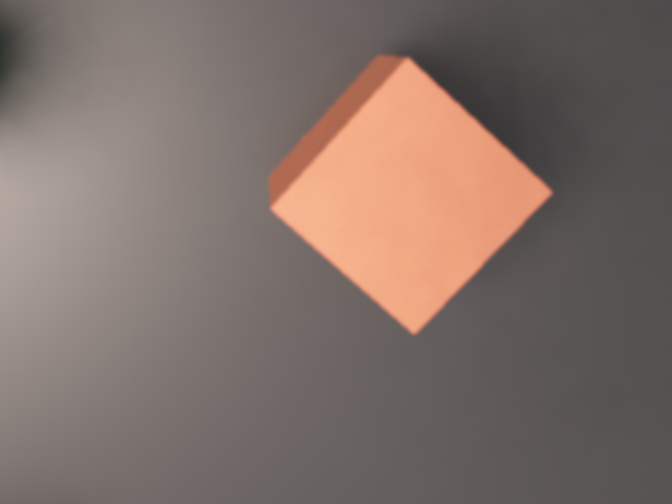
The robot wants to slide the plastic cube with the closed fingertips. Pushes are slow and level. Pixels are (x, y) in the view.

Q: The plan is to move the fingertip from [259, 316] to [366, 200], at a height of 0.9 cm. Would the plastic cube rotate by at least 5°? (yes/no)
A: no
